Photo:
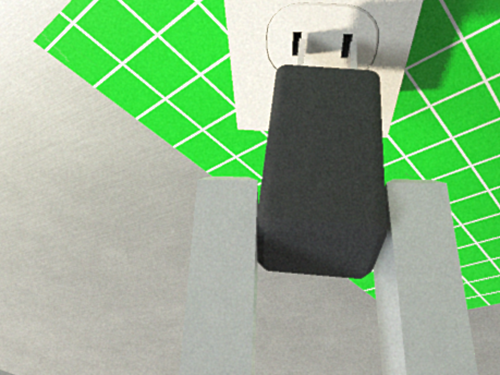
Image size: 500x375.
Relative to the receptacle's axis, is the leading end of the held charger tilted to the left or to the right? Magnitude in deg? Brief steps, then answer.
Leading end at (326, 50)
50 mm back along its center line: (319, 211)
If it were straight, that would be at (319, 211)
The difference has a component of 0.0 px to the left
At about 5.07 px/mm, that's 0.0 / 5.07 = 0.0 mm
Its back end leans asin(0.0 / 50) = 0° that way
=> 0°

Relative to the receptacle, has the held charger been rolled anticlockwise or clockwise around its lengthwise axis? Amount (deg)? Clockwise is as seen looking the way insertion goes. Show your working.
Across its leading end, its midline runs from (298, 48) to (354, 52)
Matched to the receptacle, that would run from (298, 49) to (355, 51)
So it's rolled about 2° clockwise
=> 2° clockwise

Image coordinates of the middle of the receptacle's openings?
(321, 45)

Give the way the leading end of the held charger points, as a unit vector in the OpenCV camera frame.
[0.09, -0.84, 0.54]

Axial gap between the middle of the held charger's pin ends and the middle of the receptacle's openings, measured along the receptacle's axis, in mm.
1.8 mm

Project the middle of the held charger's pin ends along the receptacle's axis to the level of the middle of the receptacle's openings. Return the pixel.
(327, 46)
